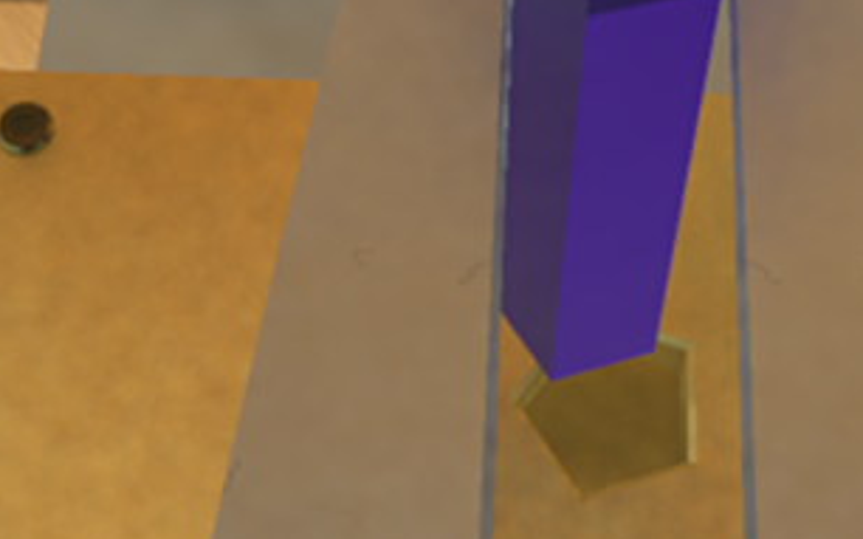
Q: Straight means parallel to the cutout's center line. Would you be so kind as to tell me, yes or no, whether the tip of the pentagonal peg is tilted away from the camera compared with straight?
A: No
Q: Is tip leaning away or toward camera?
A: toward
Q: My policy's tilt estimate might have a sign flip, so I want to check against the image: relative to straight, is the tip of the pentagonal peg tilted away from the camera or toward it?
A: The tip is tilted toward the camera.
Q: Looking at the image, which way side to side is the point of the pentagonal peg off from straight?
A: Right
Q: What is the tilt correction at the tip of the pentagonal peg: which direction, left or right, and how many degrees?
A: Left, 2°
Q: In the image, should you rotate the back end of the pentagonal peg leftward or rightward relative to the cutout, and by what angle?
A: Rightward, 2°
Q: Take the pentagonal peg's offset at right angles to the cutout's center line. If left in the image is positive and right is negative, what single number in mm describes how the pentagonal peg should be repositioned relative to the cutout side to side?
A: -3.8 mm
